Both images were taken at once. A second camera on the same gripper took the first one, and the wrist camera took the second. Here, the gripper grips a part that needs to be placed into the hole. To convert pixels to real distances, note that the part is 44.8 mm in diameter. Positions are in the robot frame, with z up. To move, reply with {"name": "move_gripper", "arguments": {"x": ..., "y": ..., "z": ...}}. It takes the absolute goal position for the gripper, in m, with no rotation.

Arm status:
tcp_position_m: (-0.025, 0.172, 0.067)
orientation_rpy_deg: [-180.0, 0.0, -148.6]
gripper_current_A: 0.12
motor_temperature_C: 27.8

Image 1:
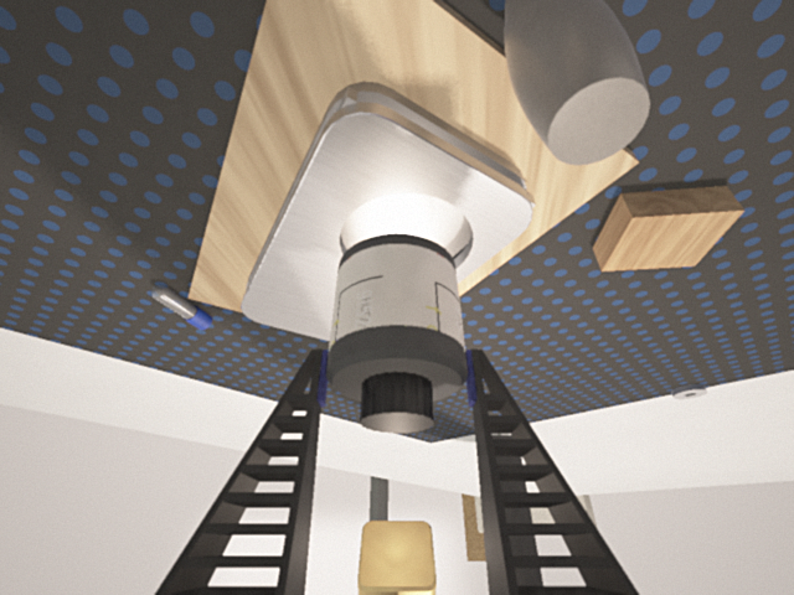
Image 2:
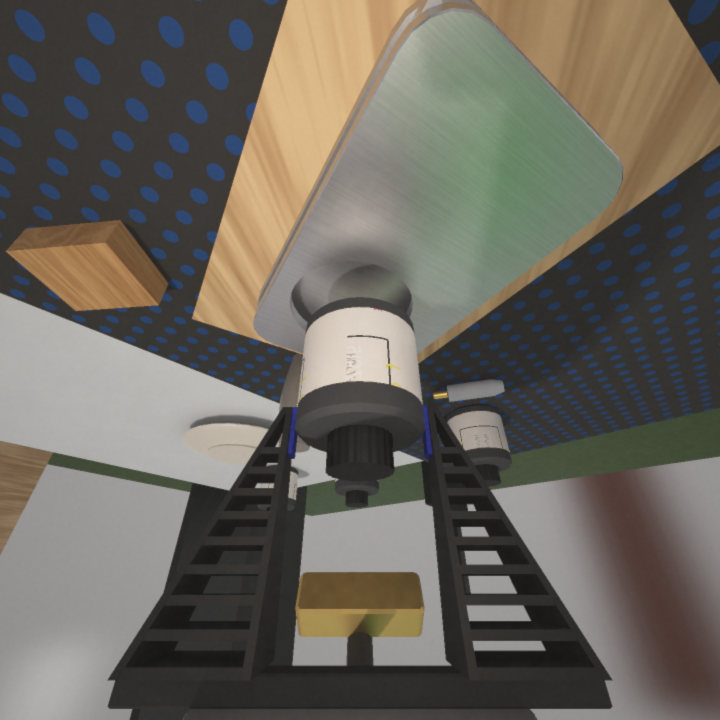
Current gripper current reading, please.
0.12 A

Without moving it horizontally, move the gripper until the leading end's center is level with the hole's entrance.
{"name": "move_gripper", "arguments": {"x": -0.025, "y": 0.172, "z": 0.055}}
